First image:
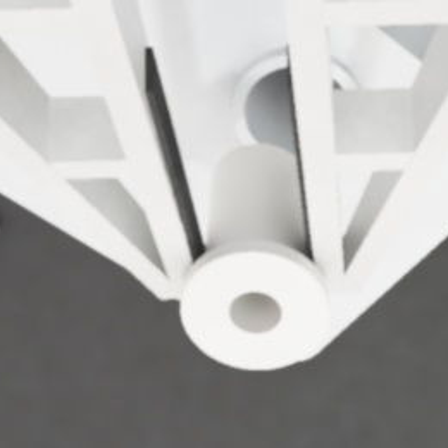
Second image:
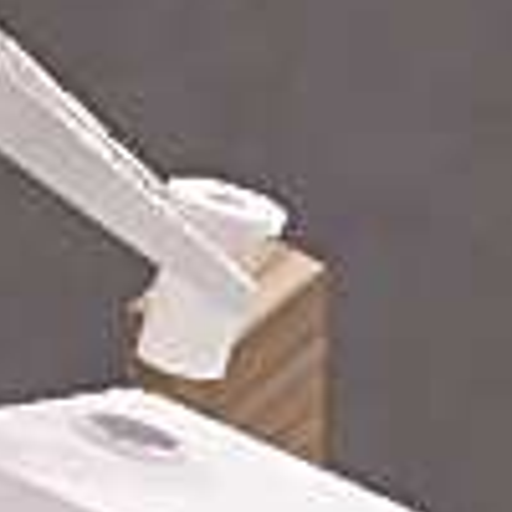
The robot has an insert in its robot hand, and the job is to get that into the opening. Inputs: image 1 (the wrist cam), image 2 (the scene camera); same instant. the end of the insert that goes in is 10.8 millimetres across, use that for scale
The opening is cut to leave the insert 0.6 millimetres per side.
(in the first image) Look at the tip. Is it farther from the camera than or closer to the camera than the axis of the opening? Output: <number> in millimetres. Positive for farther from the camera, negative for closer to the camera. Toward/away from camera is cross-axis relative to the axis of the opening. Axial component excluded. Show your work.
The first image: tip at [260, 187], opening at [298, 114]
The second image: tip at [179, 362], opening at [133, 430]
Let g be the gap along the axis, d the offset away from the first image's camera, and s the offset to the right in the first image
s ≈ -4.1 mm
In the first image it looks 7.5 mm out along the axis: 0.56 g + 0.83 d + 0.02 s = 7.5
In the second image it looks 9.5 mm out along the axis: 0.97 g + 0.05 d + 0.24 s = 9.5
Solving: g = 10.7 mm, d = 1.9 mm
=> 1.9
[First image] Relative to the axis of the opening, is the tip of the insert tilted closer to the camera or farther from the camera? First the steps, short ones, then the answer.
If it were straight, the insert would be seen about 37° from end-on
It's seen about 35° from end-on
Its rear end leans 37 - 35 = 2° closer to the camera, so its tip points farther from the camera
=> Farther
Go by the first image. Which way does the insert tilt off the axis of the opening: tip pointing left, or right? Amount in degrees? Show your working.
Tip at [260, 187]
20 mm back along its center line: [255, 306]
If it were straight, that would be at [258, 312]
The difference has a component of 3.2 px left
At about 10.11 px/mm, that's 3.2 / 10.11 = 0.3 mm
Its rear end leans asin(0.3 / 20) = 1° that way, so its tip points right
=> 1° right
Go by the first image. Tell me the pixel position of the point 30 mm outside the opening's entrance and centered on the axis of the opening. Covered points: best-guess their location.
[300, 294]
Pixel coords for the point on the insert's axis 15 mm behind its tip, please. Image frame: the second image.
[213, 246]
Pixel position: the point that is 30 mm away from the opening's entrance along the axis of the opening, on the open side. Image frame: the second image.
[208, 200]
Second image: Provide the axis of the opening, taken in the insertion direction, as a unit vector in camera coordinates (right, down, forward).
[-0.31, 0.94, 0.13]
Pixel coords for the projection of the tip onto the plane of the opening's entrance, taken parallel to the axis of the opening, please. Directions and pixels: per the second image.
[152, 444]
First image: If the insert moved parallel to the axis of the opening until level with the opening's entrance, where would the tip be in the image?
[261, 127]
